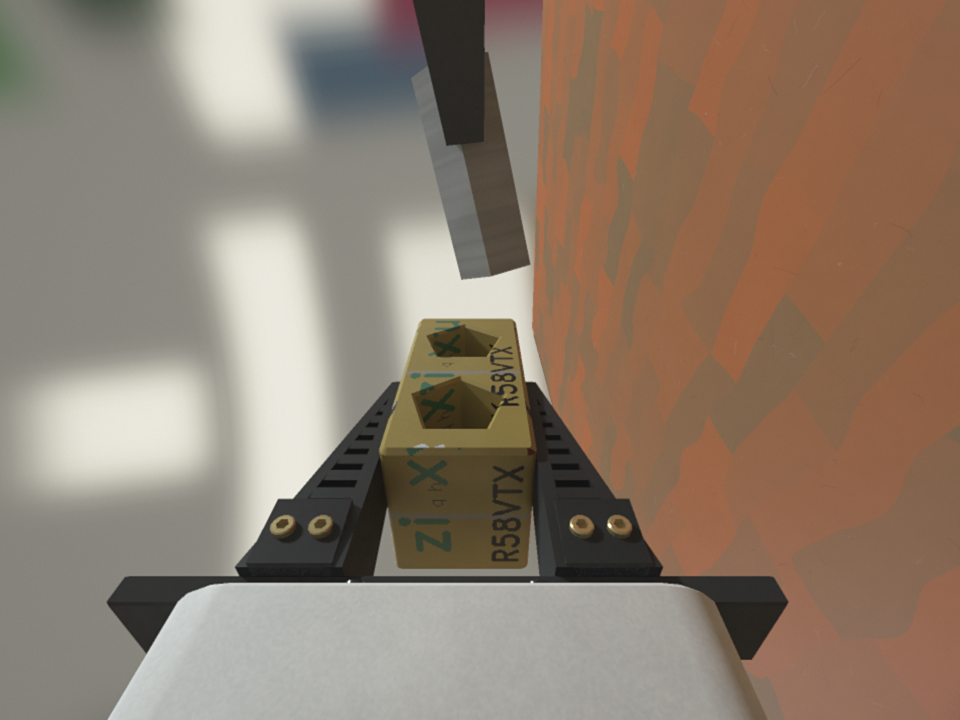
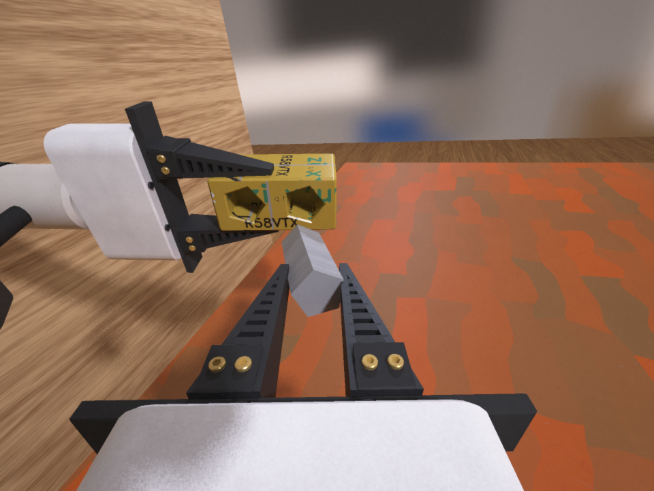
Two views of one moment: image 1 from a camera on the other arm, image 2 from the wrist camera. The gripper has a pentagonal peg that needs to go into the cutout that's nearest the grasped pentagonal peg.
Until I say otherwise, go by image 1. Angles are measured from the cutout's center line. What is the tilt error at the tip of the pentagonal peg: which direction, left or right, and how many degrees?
Right, 13.2°
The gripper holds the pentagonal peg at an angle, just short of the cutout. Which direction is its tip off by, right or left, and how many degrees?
Right, 13.2 degrees
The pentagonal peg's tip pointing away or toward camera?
toward
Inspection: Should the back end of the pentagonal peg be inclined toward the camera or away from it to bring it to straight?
The back end should be inclined 11.8° toward the camera.
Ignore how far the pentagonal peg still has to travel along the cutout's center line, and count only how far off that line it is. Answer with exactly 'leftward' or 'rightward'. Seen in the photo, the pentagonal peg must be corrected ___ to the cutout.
leftward
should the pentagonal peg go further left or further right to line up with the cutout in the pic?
further left
